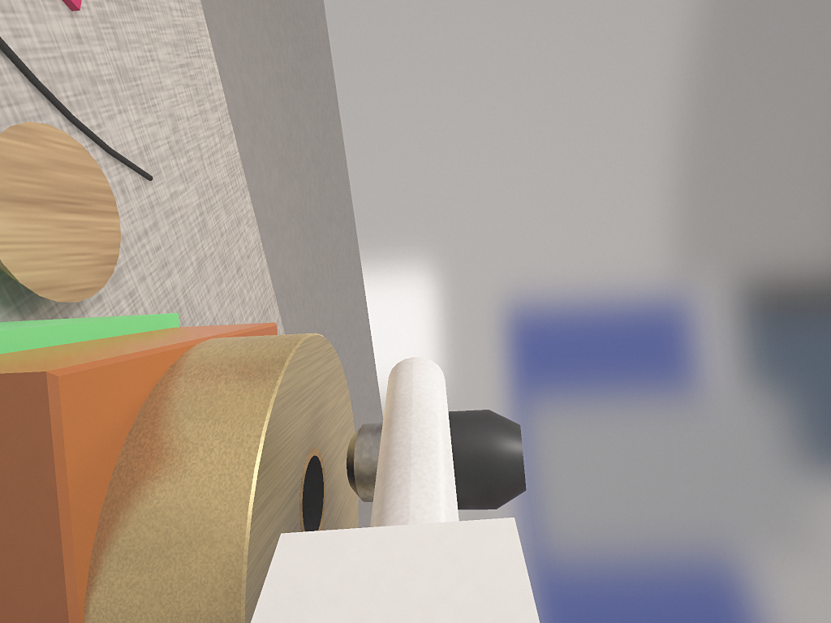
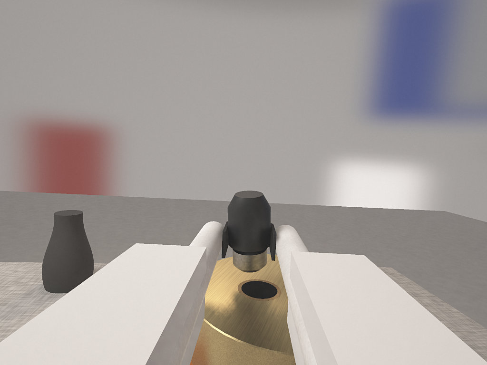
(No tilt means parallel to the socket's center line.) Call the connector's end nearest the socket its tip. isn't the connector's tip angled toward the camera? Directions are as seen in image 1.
no
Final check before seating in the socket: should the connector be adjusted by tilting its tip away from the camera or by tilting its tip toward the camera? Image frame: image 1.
It should be adjusted by tilting its tip 8° toward the camera.
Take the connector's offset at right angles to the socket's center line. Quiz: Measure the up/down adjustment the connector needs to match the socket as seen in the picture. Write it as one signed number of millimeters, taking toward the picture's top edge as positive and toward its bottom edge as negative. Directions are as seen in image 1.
-8 mm
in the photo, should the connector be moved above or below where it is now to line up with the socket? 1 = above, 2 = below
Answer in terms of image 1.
2
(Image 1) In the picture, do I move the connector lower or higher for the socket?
Move it lower in the picture.
